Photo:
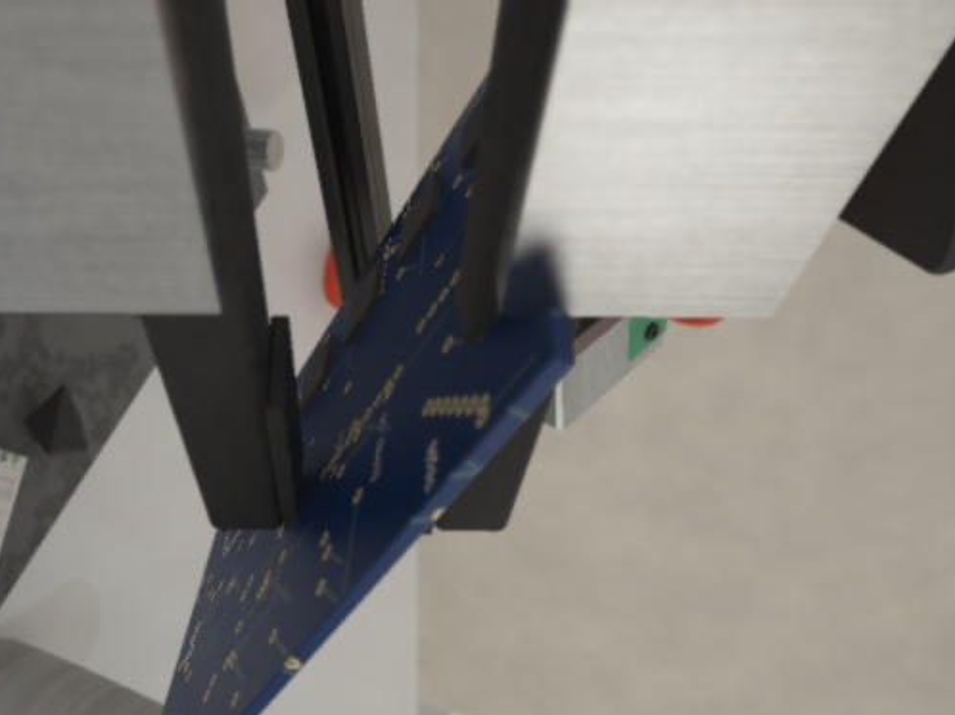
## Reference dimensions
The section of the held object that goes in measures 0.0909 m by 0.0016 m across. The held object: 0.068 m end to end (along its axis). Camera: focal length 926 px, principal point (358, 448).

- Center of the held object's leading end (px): (352, 296)
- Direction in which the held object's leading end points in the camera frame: [0.11, -0.67, 0.74]
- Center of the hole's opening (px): (361, 287)

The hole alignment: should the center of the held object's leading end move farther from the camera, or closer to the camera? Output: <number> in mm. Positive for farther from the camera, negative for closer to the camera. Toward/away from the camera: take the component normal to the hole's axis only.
5.6

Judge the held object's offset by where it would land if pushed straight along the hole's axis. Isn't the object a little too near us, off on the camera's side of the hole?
Yes

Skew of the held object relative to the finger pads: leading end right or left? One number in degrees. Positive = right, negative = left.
6

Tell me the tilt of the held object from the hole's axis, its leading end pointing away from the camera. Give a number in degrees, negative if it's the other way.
0

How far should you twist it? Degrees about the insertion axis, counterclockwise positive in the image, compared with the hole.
+36

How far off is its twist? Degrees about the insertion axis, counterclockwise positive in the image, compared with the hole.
-36
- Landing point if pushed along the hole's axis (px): (358, 256)

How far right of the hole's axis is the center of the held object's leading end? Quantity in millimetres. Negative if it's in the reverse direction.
-1.2
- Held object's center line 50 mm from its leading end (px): (301, 548)

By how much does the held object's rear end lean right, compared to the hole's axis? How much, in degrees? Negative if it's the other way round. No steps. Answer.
-1

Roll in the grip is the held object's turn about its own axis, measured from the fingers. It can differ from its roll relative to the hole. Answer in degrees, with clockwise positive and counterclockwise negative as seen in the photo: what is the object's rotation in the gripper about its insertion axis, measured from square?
+28°

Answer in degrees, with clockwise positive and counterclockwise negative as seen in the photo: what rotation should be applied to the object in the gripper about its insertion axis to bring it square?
-28°
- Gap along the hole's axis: 11.8 mm
